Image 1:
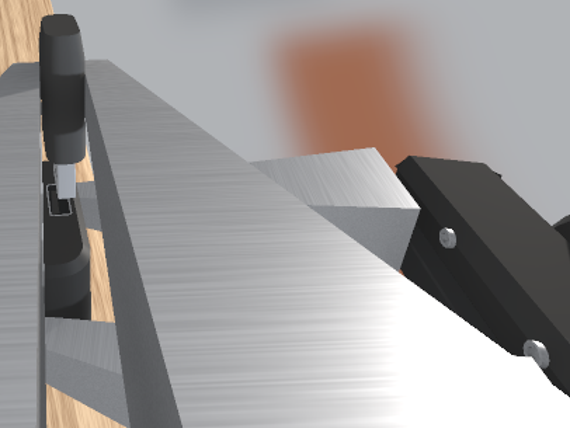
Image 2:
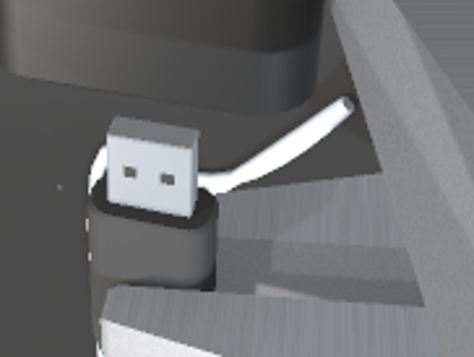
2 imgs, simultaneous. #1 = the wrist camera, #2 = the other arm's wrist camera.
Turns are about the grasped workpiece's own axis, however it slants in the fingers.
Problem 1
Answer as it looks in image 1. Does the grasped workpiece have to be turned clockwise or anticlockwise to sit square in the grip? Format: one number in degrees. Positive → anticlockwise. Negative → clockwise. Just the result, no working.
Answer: -4
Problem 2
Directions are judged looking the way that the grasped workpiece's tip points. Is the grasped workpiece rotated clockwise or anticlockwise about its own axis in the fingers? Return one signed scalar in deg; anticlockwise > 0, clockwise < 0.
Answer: 4
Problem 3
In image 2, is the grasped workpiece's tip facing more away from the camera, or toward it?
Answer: toward
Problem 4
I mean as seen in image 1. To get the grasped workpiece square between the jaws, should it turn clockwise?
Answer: yes
